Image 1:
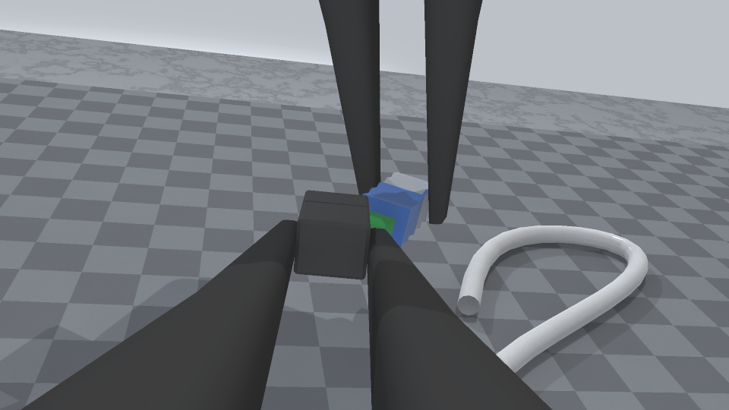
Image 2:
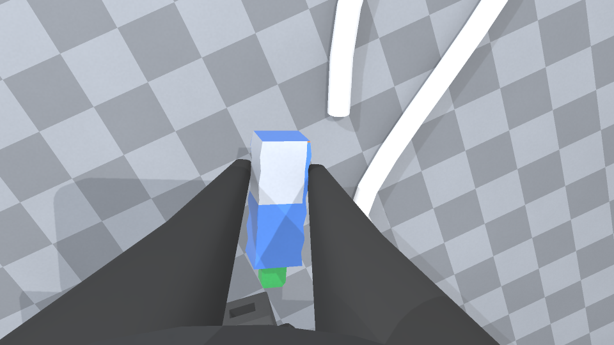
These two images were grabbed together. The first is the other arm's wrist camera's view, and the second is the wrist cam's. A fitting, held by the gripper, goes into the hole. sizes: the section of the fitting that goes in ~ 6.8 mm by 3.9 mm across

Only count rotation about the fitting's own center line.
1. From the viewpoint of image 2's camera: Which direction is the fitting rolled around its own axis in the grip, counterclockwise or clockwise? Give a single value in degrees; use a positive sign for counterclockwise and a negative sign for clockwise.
16

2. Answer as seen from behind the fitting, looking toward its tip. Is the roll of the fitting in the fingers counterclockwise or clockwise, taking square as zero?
Counterclockwise
